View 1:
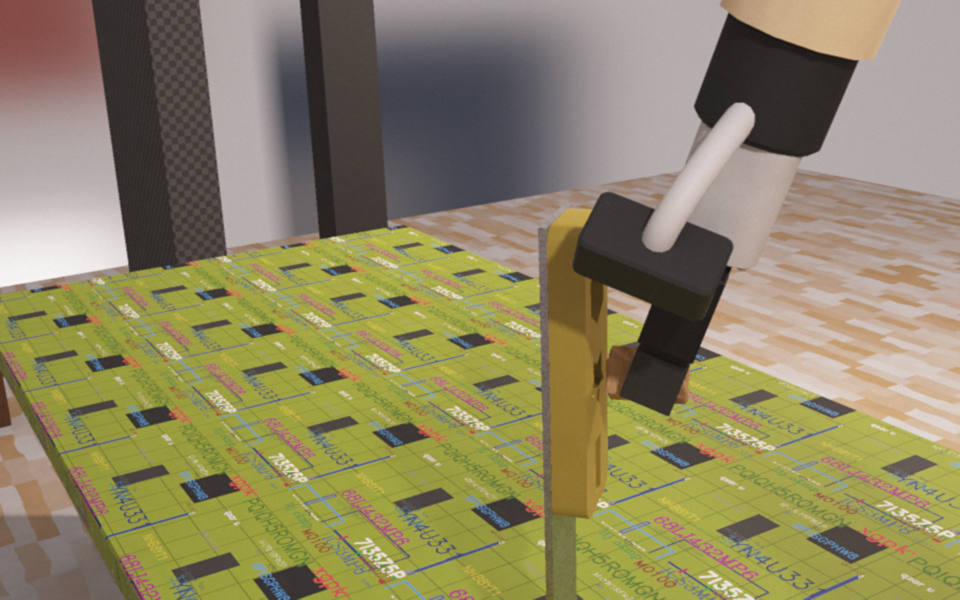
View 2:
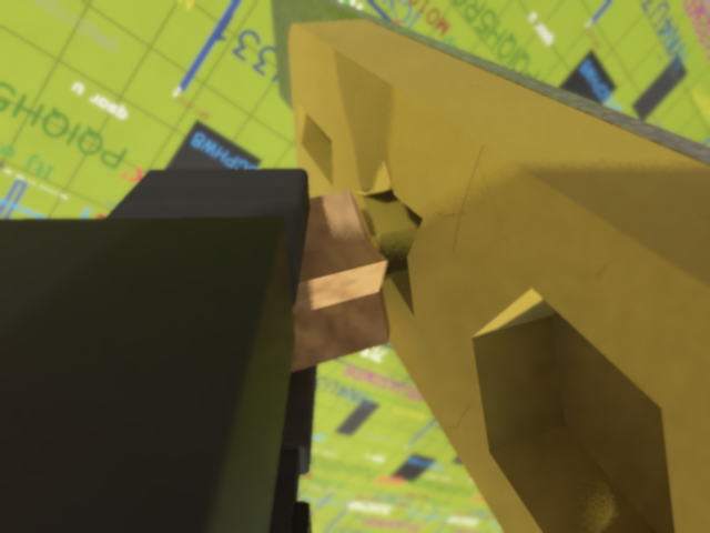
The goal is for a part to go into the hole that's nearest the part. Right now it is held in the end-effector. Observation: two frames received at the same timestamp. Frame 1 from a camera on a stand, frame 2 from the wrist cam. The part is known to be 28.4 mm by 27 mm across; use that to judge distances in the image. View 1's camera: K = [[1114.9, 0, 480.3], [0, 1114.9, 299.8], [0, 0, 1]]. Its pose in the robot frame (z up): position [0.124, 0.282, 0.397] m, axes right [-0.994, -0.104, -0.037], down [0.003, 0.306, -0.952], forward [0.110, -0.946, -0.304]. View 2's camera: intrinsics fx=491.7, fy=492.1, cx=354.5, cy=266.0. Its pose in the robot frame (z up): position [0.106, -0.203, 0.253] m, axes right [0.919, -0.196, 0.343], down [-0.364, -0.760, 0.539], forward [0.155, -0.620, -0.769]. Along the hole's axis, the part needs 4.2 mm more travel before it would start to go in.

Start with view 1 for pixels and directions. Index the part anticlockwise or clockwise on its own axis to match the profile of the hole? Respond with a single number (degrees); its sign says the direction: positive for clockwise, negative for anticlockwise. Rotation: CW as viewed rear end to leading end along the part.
3
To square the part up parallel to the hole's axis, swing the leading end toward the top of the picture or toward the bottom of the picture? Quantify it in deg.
1° up
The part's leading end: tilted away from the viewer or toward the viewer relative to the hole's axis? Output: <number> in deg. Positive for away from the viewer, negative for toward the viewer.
-3
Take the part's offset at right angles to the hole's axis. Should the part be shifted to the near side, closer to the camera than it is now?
Yes
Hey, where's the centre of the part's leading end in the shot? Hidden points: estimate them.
(608, 373)
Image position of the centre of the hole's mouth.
(597, 379)
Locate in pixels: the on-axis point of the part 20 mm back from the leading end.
(646, 375)
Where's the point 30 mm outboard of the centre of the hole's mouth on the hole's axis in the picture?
(655, 384)
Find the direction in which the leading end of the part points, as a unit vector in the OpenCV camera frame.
[-0.97, -0.05, 0.26]
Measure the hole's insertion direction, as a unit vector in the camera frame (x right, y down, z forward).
[-0.95, -0.06, 0.30]
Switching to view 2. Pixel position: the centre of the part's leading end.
(368, 266)
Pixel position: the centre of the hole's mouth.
(386, 231)
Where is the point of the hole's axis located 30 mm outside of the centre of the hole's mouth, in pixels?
(223, 262)
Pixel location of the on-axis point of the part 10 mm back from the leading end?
(317, 279)
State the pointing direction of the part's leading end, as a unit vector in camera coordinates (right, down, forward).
[0.94, -0.24, 0.25]
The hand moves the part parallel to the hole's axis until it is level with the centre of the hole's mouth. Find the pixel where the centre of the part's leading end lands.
(388, 262)
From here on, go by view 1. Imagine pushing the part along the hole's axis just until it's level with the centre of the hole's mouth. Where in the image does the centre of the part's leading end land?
(600, 372)
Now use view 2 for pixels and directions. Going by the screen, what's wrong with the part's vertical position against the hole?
It's low
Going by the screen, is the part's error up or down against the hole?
The error is down on the screen.
